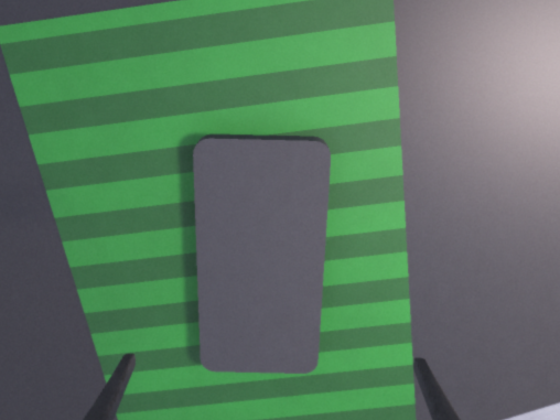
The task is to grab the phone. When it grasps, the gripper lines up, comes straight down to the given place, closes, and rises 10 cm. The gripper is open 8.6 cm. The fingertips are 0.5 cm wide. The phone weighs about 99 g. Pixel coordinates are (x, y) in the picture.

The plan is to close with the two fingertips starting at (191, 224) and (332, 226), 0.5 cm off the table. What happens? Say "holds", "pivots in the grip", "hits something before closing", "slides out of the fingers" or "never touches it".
holds
